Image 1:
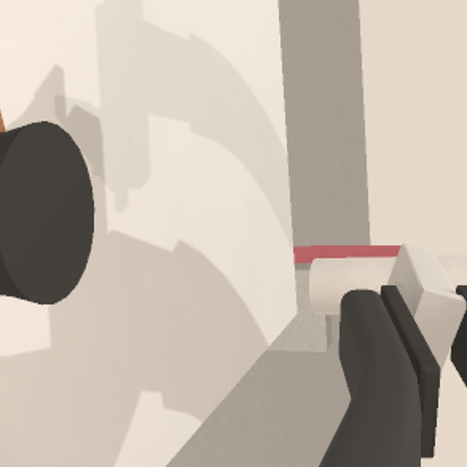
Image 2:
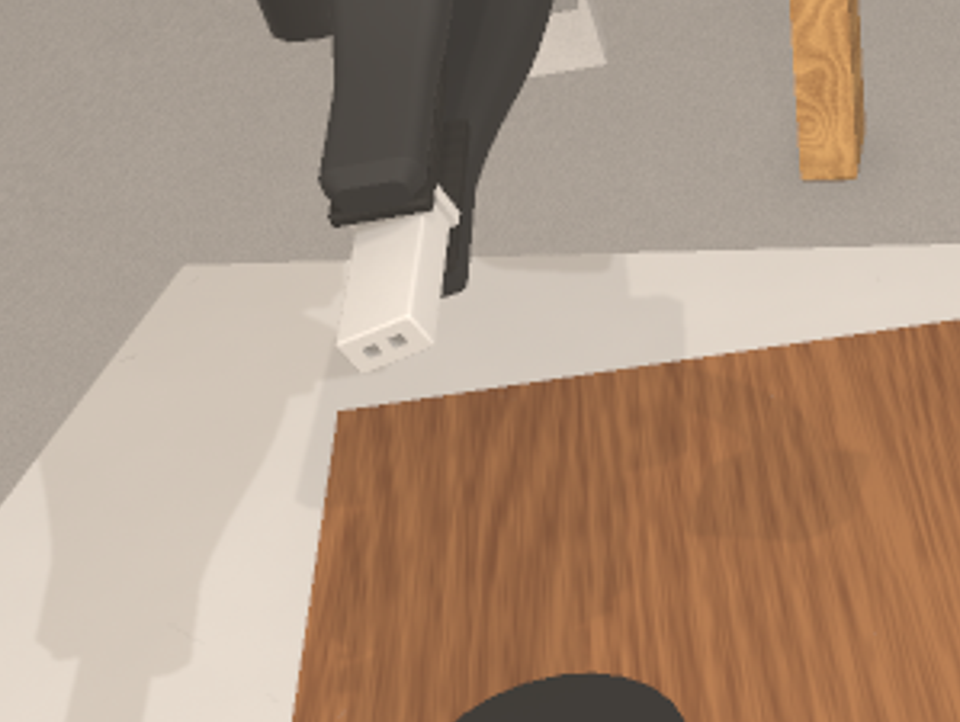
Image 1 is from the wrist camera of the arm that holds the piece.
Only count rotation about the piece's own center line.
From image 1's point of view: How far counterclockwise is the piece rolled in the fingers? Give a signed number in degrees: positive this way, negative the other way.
-15.4

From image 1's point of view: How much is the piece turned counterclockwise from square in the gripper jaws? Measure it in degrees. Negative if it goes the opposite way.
-15.4
